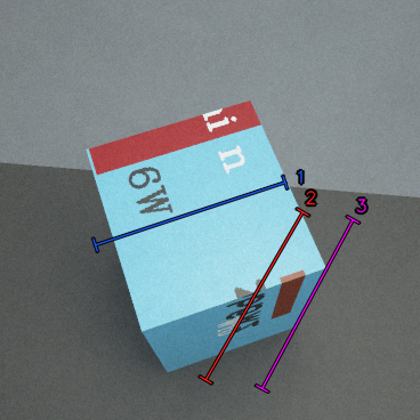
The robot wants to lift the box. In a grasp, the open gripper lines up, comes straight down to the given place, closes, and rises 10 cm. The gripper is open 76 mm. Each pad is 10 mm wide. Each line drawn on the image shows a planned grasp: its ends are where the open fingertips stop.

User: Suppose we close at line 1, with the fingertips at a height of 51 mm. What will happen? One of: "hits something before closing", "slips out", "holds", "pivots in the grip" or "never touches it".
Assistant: holds
